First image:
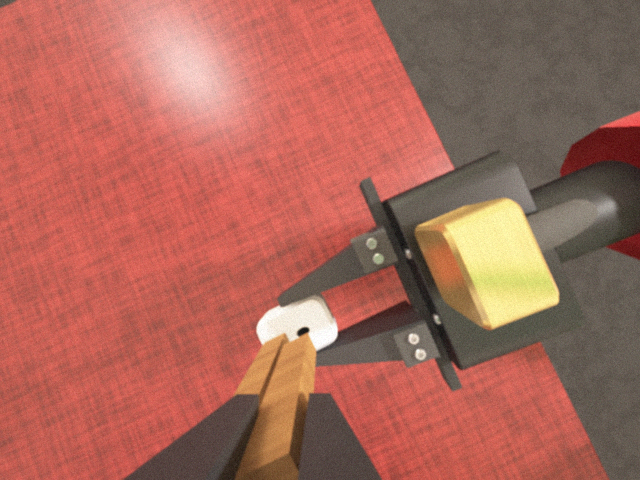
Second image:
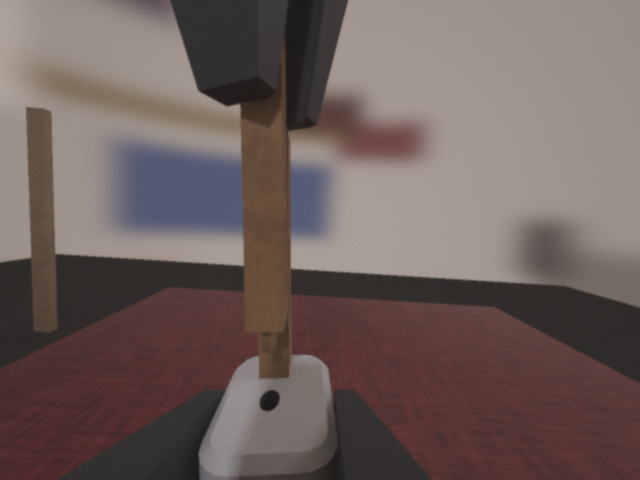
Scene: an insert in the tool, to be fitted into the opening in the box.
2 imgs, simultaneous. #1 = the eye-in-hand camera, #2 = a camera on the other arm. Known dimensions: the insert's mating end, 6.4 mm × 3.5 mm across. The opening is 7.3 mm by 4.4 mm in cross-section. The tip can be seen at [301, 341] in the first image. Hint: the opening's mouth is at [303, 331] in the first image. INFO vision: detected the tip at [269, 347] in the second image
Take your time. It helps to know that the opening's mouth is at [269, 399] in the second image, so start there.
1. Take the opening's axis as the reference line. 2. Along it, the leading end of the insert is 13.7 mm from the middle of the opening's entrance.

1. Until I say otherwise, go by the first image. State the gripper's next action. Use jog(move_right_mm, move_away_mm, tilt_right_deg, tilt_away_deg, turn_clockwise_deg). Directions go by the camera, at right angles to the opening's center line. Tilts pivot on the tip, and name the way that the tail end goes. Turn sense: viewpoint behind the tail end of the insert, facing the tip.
jog(0.0, 0.0, 0, 0, 0)

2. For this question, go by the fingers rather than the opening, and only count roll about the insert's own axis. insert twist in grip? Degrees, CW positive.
-26°

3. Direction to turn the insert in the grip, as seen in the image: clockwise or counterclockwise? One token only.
clockwise

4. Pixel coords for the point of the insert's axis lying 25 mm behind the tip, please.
[295, 365]

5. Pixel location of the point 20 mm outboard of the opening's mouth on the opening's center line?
[299, 346]

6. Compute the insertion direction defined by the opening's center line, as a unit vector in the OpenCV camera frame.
[0.01, 0.01, 1.00]

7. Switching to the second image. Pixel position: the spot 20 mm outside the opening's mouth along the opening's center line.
[268, 322]

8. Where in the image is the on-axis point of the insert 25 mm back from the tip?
[267, 245]

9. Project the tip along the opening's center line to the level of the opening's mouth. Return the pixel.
[269, 400]

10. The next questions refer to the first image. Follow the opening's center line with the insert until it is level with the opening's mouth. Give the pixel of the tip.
[303, 331]

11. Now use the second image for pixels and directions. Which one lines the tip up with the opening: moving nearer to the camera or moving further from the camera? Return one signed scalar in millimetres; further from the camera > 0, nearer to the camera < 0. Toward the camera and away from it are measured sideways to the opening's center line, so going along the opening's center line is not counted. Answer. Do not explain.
0.0
